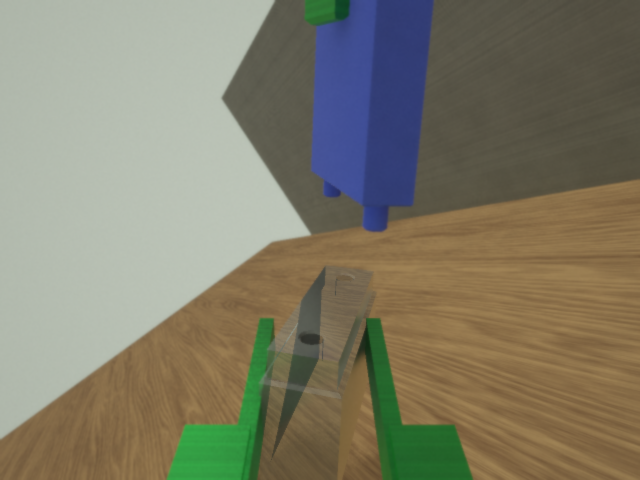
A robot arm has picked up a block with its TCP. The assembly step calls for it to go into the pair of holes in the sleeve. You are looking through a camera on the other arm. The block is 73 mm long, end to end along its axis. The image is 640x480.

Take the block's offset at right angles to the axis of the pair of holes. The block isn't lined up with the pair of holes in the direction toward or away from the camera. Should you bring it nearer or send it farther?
Farther

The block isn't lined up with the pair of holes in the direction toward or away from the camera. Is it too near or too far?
Too near

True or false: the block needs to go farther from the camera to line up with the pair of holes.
True

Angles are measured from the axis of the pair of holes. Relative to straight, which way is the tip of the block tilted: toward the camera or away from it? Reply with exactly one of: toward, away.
toward

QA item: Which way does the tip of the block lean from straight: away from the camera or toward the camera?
The tip leans 2° toward the camera.

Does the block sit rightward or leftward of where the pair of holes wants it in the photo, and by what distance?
Rightward, 4.0 mm

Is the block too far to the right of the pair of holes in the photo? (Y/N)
Y
